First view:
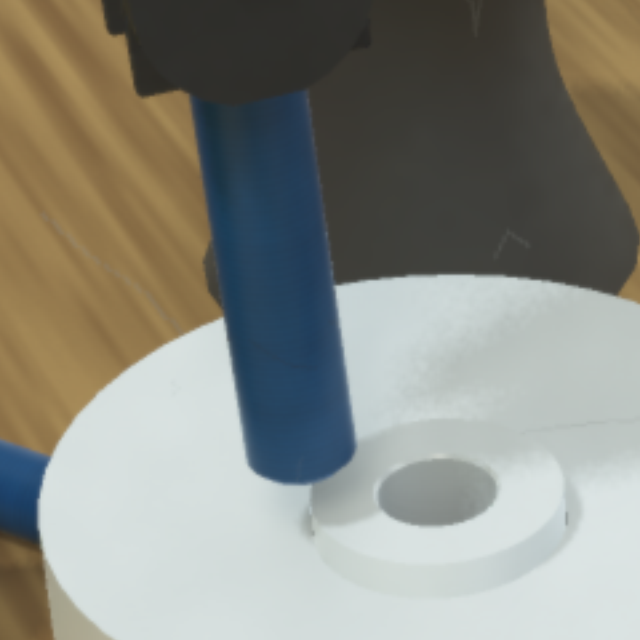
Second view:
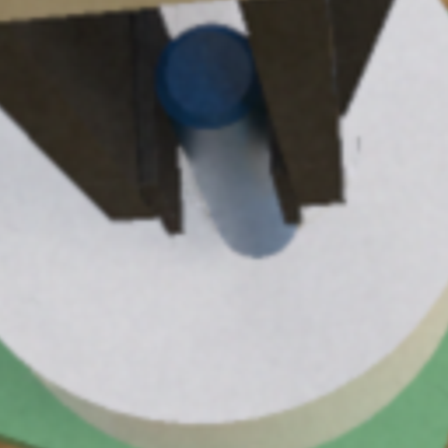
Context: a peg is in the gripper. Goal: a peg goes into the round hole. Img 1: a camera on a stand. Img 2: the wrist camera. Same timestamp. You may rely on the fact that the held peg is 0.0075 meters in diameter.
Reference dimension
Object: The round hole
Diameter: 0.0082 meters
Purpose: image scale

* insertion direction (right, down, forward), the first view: [0.05, 0.86, 0.51]
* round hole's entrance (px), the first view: (436, 489)
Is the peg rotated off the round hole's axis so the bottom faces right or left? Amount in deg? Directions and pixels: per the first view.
right, 2.6 degrees
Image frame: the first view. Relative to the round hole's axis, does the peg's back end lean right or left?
left
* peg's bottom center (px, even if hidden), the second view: (258, 219)
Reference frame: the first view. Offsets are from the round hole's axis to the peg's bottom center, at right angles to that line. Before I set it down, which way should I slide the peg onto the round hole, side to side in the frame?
Right
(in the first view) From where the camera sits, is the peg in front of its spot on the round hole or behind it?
in front
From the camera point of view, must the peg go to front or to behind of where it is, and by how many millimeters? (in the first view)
To behind, 1.1 mm
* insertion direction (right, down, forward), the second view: [0.15, 0.18, 0.97]
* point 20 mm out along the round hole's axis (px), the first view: (418, 237)
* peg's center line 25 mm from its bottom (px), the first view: (254, 138)
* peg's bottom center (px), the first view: (302, 461)
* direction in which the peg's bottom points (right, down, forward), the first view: [0.09, 0.86, 0.51]
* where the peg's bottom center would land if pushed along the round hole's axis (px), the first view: (307, 509)
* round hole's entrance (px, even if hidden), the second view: (264, 137)
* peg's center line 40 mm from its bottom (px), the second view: (219, 106)
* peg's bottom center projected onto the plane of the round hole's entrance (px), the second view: (261, 230)
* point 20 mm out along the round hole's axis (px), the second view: (250, 69)
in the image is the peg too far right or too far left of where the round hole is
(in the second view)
too far left
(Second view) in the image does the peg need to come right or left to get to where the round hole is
right
